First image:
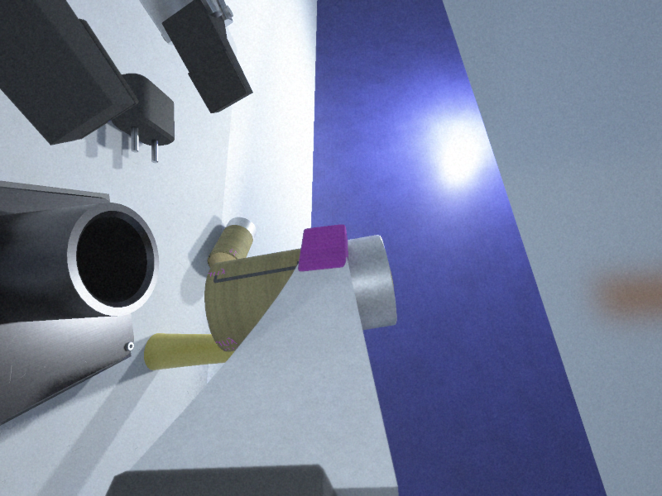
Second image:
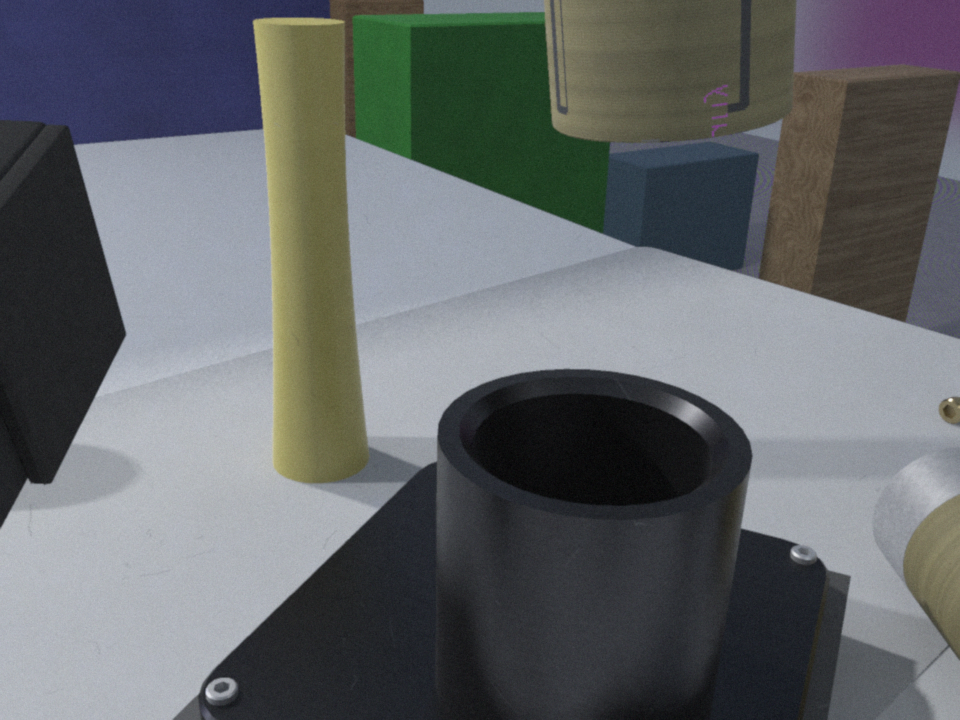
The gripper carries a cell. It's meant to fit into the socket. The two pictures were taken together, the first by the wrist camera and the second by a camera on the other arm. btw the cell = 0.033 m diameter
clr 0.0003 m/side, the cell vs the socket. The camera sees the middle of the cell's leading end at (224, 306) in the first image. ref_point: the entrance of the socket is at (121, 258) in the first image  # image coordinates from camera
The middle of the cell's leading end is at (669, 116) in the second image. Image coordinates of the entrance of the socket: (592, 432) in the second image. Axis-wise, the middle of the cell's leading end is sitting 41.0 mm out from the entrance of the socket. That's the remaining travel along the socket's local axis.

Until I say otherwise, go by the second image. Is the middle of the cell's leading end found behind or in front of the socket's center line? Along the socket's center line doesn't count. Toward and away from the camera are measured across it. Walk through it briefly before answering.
The second image: tip at (669, 116), socket at (592, 432)
The first image: tip at (224, 306), socket at (121, 258)
Let g be the gap along the axis, d the offset away from the second image's camera, and s the offset to the right in the second image
s ≈ 6.6 mm
In the second image it looks 45.5 mm out along the axis: 0.88 g + 0.47 d - 0.01 s = 45.5
In the first image it looks 21.1 mm across the axis (down is positive): 0.96 d + 0.28 s = 21.1
Solving: g = 41.1 mm, d = 20.1 mm
Final answer: Behind
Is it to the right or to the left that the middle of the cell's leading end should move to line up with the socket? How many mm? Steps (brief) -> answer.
Tip at (669, 116), socket at (592, 432)
Gap along the axis ≈ 41.0 mm
Pushed straight in, it lands at (642, 378)
Its miss has a component of 44.2 px to the right
Scale that way ≈ 6.75 px/mm
Offset = 44.2 / 6.75 = 6.5 mm
Final answer: Left, 6.5 mm
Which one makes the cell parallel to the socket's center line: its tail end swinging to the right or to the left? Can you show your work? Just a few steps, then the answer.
Tip at (669, 116)
10 mm back along its center line: (668, 42)
If it were straight, that would be at (677, 41)
The difference has a component of 8.9 px to the left
At about 7.42 px/mm, that's 8.9 / 7.42 = 1.2 mm
Its tail end leans asin(1.2 / 10) = 7° that way, so its tip points to the right
Final answer: Right
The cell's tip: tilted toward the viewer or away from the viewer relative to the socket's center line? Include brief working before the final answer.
If it were straight, the cell would be seen about 81° from end-on
It's seen about 78° from end-on
Its tail end leans 81 - 78 = 3° toward the viewer, so its tip points away from the viewer
Final answer: Away
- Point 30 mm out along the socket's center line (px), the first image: (192, 252)
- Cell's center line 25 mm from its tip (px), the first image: (290, 295)
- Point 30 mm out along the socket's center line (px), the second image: (609, 225)
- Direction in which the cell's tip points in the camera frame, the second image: [0.10, 0.90, 0.43]
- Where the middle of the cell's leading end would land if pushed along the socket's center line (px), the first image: (125, 312)
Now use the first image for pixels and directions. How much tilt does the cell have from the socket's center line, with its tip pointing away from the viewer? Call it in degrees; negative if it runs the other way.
-5
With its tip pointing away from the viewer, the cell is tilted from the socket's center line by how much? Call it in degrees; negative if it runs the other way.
-5
